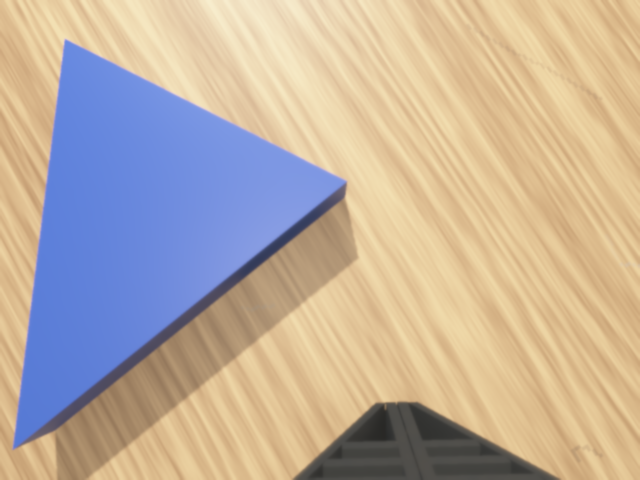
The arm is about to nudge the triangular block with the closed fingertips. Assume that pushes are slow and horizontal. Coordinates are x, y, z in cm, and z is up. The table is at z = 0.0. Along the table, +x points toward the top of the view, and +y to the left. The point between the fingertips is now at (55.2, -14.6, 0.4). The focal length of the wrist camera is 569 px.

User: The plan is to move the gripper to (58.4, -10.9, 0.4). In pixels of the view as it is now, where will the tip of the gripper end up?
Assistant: (186, 255)

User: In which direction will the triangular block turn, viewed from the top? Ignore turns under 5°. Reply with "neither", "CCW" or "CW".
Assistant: neither

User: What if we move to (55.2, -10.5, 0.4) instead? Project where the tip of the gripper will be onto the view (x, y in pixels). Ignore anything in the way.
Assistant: (156, 444)
